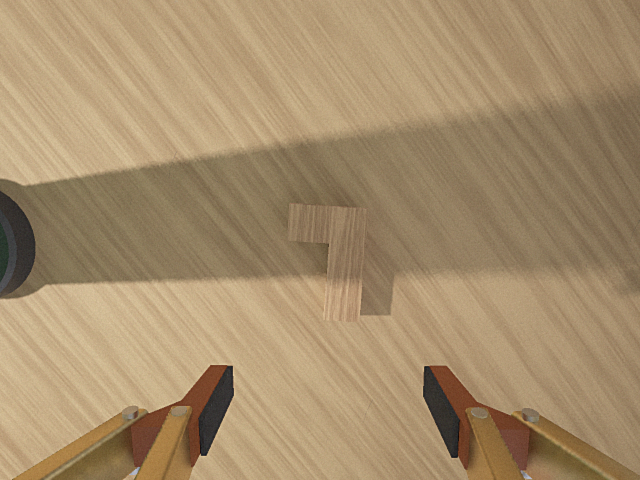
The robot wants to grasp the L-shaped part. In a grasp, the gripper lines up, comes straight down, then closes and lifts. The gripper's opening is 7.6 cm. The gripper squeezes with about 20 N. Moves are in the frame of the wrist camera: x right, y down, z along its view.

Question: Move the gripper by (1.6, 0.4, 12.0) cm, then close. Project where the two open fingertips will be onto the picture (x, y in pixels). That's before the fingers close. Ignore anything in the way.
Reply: (294, 322) and (397, 322)

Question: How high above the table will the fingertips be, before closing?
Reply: 1.3 cm

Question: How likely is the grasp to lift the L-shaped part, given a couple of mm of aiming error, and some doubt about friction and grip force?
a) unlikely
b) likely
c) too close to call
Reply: c

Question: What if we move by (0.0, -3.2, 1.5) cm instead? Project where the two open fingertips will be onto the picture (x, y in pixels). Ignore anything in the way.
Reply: (241, 294) and (413, 294)

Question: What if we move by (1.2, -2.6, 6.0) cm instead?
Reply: (280, 293) and (414, 293)

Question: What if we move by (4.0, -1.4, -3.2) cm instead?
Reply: (336, 376) and (581, 377)

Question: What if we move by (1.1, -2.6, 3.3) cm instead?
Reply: (271, 301) and (425, 301)

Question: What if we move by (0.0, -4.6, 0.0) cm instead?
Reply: (233, 266) and (423, 266)

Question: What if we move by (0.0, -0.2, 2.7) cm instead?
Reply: (247, 354) and (406, 354)

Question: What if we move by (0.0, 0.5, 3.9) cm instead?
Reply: (252, 359) and (400, 360)
